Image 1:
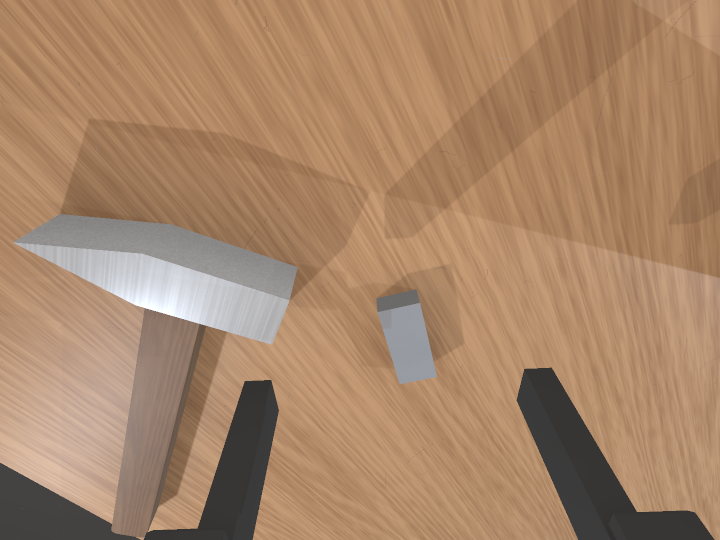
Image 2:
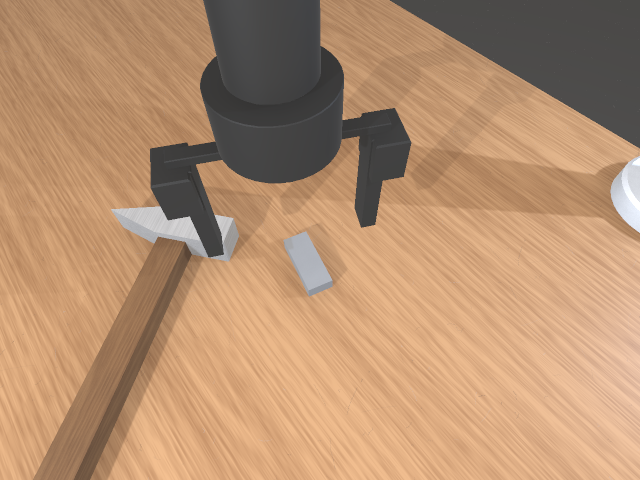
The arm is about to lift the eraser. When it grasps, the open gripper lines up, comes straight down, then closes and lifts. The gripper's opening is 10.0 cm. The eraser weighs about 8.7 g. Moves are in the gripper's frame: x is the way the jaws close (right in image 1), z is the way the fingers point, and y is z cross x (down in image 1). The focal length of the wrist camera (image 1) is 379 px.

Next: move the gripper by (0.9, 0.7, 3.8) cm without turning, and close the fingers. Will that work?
Yes.

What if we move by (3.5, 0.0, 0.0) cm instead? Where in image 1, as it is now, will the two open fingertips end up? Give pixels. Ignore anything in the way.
(359, 390) and (605, 380)
